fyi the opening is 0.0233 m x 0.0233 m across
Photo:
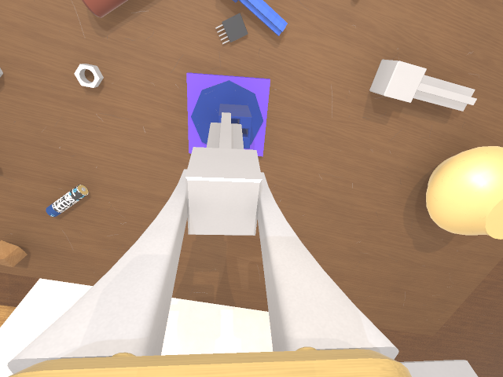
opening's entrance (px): x=234, y=132
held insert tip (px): x=226, y=127
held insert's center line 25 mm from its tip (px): x=225, y=140
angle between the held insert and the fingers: 0°
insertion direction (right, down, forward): [-0.09, -0.45, 0.89]
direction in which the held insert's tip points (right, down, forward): [-0.07, -0.54, 0.84]
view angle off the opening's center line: 16°
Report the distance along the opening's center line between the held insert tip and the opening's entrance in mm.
Hard to tell at this size: about 16 to 41 mm. A closer look would help.
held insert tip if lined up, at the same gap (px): x=235, y=142
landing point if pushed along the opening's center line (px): x=226, y=118
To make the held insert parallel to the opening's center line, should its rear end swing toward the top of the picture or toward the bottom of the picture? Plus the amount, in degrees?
6° up
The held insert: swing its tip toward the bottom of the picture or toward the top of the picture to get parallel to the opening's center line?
down
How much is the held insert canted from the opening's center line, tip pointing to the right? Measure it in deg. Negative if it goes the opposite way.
1
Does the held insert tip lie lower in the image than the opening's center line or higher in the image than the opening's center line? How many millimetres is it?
12.4 mm higher
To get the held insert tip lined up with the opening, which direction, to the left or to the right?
right
